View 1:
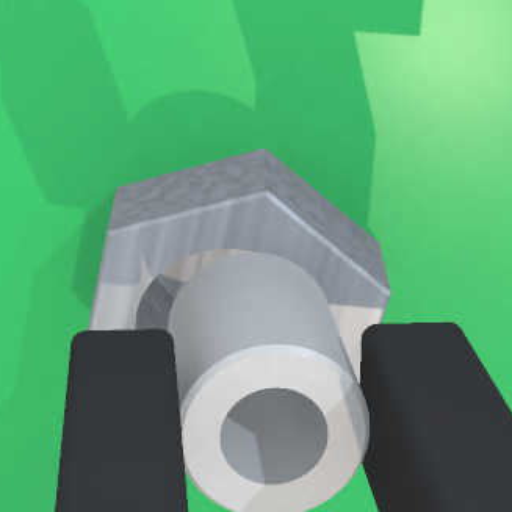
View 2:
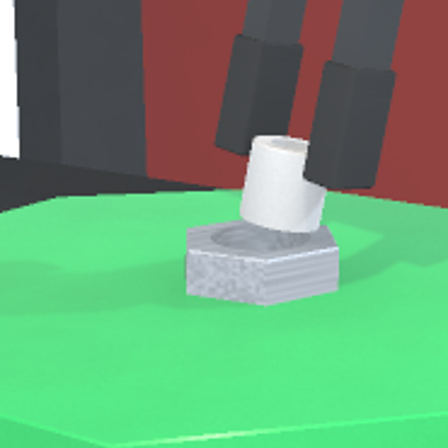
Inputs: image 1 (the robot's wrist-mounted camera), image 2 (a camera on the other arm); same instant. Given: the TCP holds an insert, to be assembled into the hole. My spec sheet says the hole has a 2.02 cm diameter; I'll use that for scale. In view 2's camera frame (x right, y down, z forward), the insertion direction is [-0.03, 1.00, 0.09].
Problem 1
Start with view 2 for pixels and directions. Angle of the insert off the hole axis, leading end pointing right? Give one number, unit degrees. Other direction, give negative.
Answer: -9.7
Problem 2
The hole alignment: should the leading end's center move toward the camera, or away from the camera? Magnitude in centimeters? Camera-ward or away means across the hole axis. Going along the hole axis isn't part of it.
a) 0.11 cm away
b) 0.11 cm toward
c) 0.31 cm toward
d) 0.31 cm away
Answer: b
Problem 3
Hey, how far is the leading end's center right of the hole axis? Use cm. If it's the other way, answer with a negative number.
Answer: 0.36
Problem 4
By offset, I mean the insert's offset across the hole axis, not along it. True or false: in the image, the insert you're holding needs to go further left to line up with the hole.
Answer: True
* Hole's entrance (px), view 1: x=230, y=331
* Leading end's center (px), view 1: x=249, y=327
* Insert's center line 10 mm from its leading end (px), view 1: x=264, y=392
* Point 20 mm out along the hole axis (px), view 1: x=228, y=493
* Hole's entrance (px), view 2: x=260, y=237
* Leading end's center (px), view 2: x=279, y=220
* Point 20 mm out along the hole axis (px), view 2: x=262, y=139
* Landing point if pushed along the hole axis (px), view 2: x=278, y=235
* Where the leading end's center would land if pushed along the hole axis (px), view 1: x=249, y=306
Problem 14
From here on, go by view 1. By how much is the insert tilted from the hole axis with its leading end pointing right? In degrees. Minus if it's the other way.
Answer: -6.9
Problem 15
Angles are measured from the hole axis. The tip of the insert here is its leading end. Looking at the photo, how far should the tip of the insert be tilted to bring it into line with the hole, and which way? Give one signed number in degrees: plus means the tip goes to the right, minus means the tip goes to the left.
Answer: 6.9°
